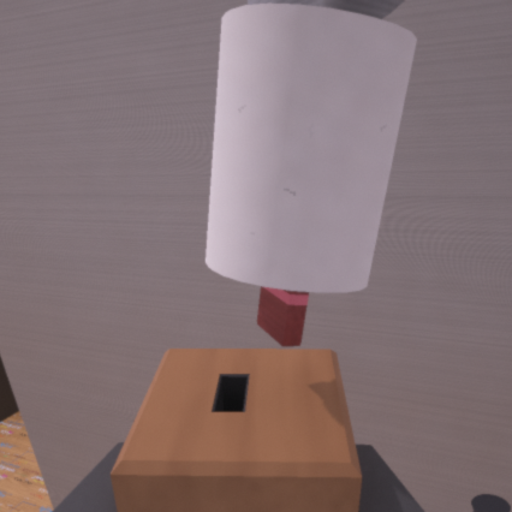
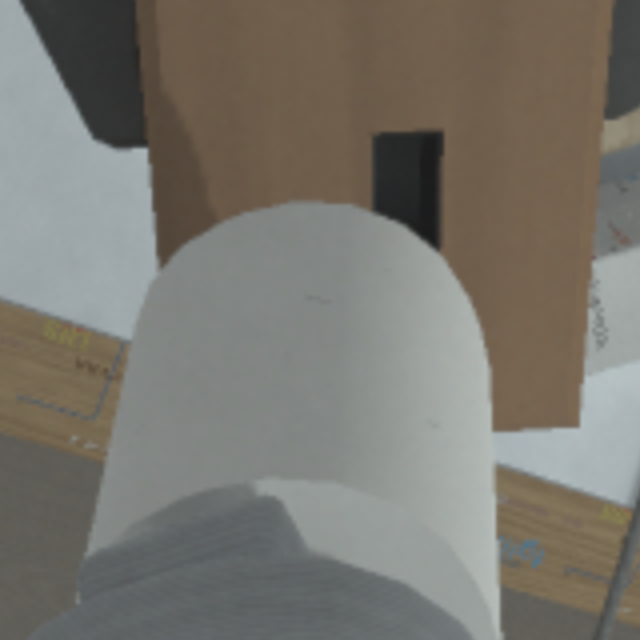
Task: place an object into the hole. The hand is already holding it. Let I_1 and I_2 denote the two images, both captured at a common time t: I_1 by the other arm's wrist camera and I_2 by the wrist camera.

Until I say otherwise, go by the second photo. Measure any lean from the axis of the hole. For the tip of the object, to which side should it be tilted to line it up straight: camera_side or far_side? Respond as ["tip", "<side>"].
["tip", "far_side"]
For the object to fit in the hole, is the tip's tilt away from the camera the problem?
No
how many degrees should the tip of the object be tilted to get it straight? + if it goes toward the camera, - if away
-3.6°
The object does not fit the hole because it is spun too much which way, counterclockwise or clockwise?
counterclockwise
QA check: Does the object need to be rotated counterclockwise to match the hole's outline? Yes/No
No
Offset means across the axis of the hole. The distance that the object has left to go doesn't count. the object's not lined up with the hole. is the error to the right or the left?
to the left
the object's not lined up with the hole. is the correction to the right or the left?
to the right
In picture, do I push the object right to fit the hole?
Yes
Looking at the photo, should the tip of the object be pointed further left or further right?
It should be pointed further left.
